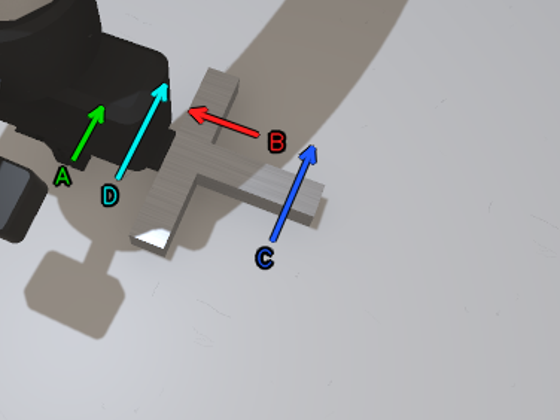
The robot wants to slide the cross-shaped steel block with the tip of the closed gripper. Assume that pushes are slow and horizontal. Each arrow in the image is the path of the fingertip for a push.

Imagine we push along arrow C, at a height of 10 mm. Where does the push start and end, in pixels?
From [272, 239] to [312, 148]

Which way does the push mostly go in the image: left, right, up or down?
up

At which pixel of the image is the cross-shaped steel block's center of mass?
[187, 158]

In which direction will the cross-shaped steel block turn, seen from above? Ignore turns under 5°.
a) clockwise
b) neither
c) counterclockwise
c
